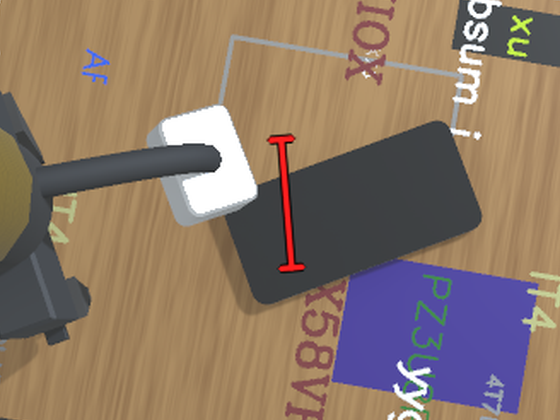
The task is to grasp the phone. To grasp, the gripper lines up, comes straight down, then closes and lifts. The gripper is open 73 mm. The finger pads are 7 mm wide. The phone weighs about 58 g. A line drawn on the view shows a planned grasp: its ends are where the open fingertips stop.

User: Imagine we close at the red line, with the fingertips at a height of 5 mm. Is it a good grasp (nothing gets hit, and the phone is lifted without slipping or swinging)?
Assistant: No.
